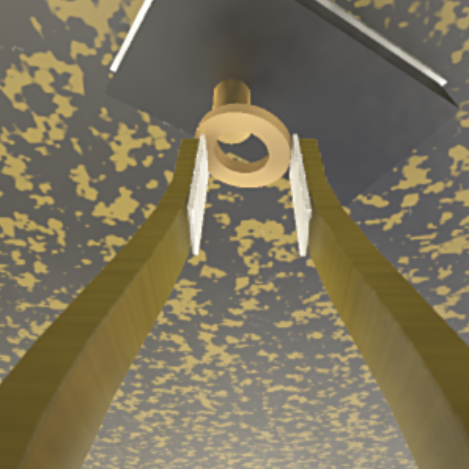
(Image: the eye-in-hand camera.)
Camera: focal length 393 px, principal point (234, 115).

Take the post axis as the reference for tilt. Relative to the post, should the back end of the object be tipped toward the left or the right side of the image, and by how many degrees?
Toward the right side, 11 degrees
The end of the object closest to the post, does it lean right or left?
It leans right.
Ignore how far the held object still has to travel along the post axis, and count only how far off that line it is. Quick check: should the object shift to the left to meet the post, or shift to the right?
It should shift to the left.
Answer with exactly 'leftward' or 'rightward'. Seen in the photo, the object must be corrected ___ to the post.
leftward
